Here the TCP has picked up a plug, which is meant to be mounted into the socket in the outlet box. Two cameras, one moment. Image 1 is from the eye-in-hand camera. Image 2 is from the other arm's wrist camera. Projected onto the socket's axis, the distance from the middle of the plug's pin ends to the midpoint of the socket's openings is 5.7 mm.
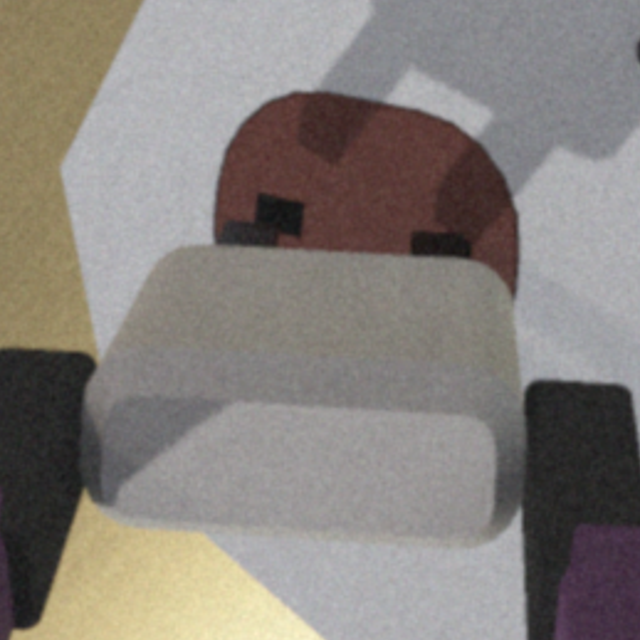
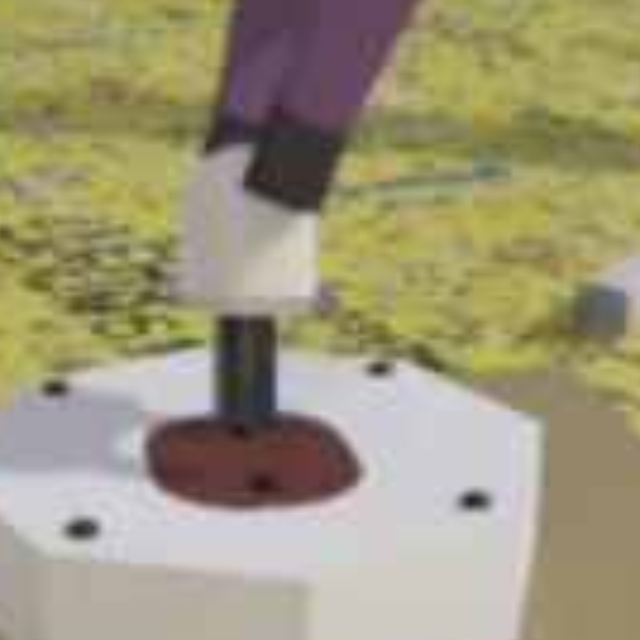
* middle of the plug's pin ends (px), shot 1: (344,241)
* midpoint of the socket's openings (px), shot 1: (359,234)
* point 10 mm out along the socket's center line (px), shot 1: (328,263)
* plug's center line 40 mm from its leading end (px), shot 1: (299,458)
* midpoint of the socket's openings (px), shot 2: (250,456)
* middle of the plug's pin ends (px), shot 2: (243,422)
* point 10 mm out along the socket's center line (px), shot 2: (250,396)
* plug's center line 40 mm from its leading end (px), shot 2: (244,163)
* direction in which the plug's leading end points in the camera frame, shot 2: [0.00, 1.00, -0.03]
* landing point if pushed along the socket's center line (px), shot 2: (243,456)
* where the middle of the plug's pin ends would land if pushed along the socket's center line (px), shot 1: (362,225)
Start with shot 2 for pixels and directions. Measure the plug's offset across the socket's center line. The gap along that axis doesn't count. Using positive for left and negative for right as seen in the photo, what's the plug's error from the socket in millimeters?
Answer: +1.1 mm
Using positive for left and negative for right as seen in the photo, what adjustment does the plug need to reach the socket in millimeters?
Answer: -1.1 mm
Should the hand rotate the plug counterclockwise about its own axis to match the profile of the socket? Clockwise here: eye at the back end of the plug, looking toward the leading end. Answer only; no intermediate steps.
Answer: no
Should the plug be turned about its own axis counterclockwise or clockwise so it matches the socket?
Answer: clockwise
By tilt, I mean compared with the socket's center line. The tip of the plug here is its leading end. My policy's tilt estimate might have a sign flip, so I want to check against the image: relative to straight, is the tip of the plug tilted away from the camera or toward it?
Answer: The tip is tilted toward the camera.
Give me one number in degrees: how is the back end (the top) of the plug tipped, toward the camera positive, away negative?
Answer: -17°
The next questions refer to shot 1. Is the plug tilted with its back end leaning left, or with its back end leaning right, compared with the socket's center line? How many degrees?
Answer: right, 17°
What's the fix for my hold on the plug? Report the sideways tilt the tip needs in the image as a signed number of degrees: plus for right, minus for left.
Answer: 17°
